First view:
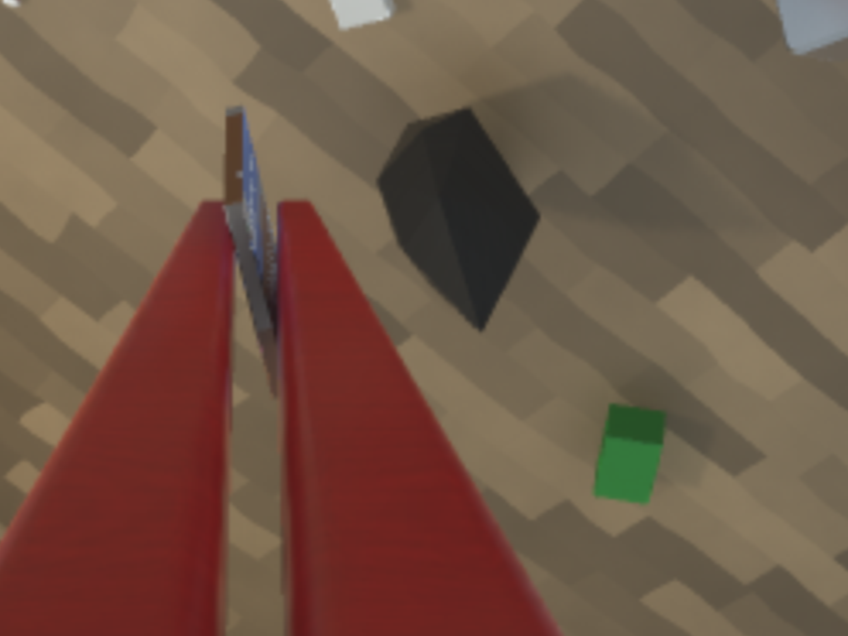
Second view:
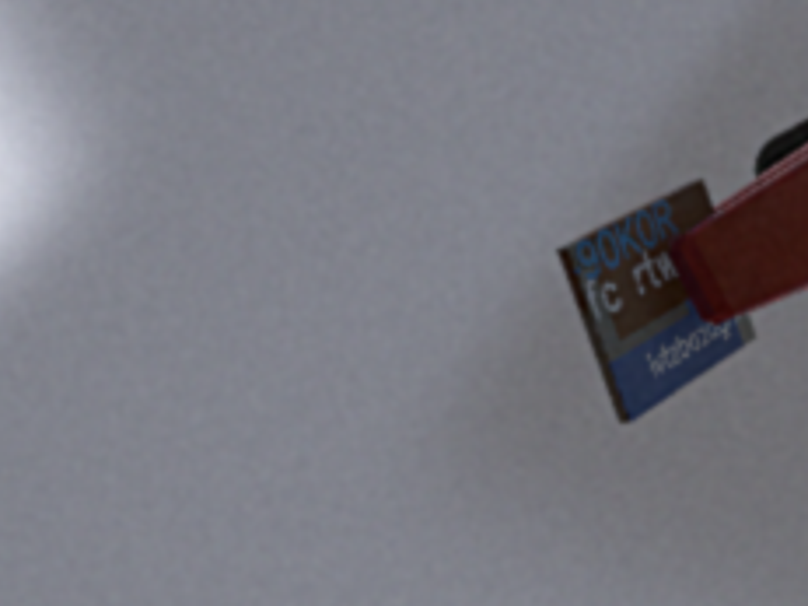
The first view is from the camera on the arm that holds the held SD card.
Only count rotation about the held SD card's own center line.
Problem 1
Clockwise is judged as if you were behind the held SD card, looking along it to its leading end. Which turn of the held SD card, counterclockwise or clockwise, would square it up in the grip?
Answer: clockwise

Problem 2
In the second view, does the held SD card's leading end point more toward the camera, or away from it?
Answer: toward

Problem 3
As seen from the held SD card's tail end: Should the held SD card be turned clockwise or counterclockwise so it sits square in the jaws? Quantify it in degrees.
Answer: clockwise, 13°
